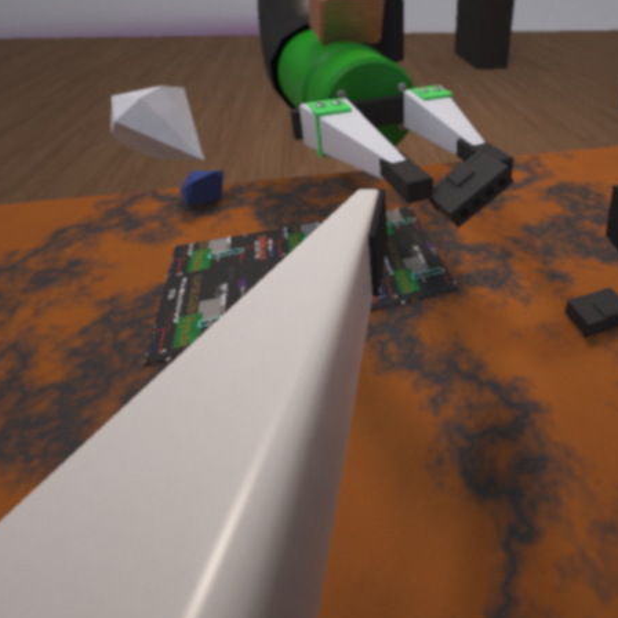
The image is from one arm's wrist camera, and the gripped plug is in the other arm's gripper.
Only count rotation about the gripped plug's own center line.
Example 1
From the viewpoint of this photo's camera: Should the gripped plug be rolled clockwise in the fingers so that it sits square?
yes
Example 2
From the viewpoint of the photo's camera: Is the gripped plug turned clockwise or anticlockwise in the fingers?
anticlockwise
